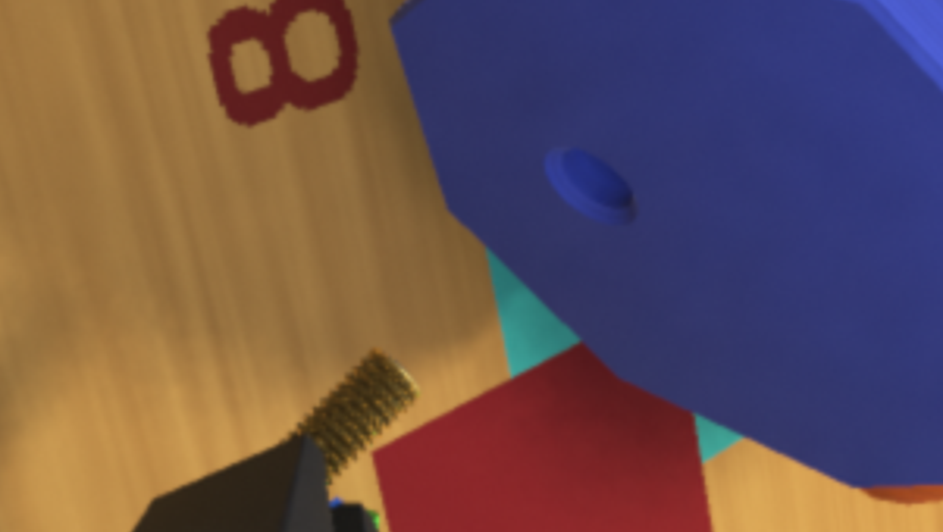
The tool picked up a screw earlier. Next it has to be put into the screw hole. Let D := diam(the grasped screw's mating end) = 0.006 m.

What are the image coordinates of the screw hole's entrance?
[590, 186]

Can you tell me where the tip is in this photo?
[398, 371]

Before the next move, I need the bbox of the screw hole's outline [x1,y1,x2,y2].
[554, 156, 626, 216]

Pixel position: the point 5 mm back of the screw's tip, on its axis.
[356, 412]

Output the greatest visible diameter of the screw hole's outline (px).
84 px

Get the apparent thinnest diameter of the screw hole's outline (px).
42 px

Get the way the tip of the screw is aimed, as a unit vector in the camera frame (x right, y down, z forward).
[0.71, -0.68, 0.18]

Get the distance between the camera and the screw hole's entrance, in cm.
12.8 cm

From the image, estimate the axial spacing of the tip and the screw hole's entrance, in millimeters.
23.4 mm

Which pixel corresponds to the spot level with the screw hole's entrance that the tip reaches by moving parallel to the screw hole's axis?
[553, 180]

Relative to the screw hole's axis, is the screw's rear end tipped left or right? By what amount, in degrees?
left, 6°

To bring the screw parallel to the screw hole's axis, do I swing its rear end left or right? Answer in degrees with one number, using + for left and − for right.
-6

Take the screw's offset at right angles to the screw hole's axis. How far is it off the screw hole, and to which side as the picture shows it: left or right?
2.9 mm to the left

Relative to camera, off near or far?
Far

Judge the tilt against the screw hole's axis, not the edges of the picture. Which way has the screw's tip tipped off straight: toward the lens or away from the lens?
Toward the lens, by 9°.

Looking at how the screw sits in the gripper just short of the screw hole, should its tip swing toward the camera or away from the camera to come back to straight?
Its tip should swing 9° away from the camera.
